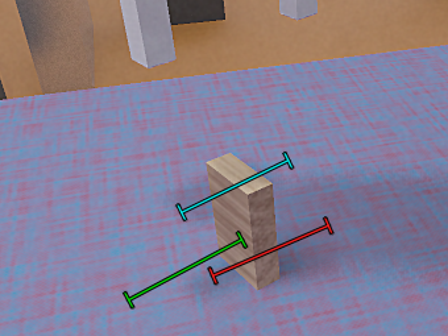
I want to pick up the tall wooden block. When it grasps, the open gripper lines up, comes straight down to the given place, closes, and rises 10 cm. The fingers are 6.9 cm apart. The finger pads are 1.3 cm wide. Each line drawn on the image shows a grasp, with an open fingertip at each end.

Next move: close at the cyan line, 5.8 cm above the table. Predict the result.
It's held firmly, and lifts cleanly.
